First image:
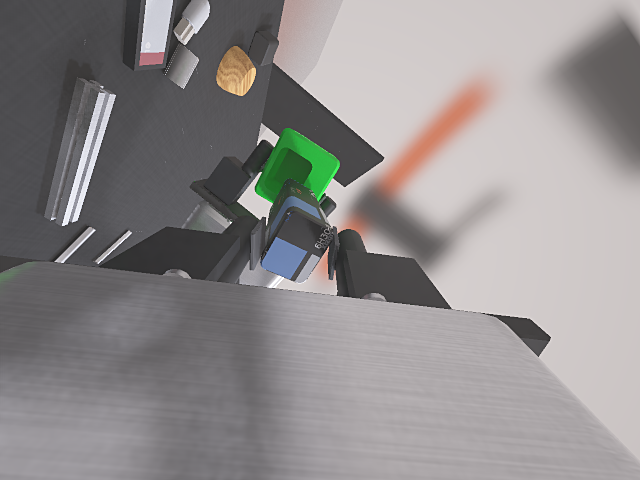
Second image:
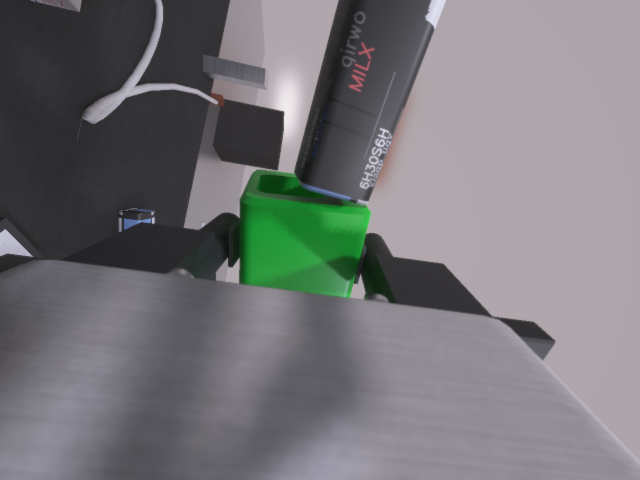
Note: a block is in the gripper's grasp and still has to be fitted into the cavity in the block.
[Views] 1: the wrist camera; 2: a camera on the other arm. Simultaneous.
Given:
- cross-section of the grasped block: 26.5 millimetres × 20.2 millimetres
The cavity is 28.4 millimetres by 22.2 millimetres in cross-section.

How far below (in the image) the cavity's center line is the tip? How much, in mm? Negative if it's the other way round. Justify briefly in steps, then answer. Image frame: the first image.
Tip at (291, 202), cavity at (288, 175)
Gap along the axis ≈ 3.4 mm
Pushed straight in, it lands at (292, 201)
Its miss has a component of 26.3 px down in the image
Scale that way ≈ 1.59 px/mm
Offset = 26.3 / 1.59 = 16.5 mm
Answer: 16.5

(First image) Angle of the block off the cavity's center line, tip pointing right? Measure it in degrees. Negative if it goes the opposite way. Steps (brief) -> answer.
Tip at (291, 202)
50 mm back along its center line: (295, 231)
If it were straight, that would be at (276, 227)
The difference has a component of 17.8 px right
At about 2.24 px/mm, that's 17.8 / 2.24 = 7.9 mm
Its back end leans asin(7.9 / 50) = 9° that way, so its tip points left
Answer: -9

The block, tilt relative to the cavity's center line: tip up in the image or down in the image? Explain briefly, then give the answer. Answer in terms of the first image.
Tip at (291, 202)
50 mm back along its center line: (295, 231)
If it were straight, that would be at (276, 227)
The difference has a component of 5.0 px down in the image
At about 2.14 px/mm, that's 5.0 / 2.14 = 2.3 mm
Its back end leans asin(2.3 / 50) = 3° that way, so its tip points up in the image
Answer: up

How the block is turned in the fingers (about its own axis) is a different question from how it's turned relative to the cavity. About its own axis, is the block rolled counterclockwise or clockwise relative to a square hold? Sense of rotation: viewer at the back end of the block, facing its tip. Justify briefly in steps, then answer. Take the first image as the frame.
Across its tip, its midline runs from (278, 195) to (304, 209)
Square in the fingers, that would run from (276, 201) to (306, 204)
So it's rolled about 23° clockwise
Answer: clockwise
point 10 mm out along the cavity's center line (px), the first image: (285, 177)
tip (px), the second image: (326, 187)
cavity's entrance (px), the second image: (290, 184)
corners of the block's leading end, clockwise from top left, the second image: (294, 173), (343, 187), (367, 206), (302, 188)
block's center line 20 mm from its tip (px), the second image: (348, 120)
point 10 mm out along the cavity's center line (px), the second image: (293, 155)
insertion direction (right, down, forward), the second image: [-0.15, 0.90, 0.42]
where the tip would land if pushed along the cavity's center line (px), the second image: (325, 198)

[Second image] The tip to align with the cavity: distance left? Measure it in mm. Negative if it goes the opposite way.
12.1
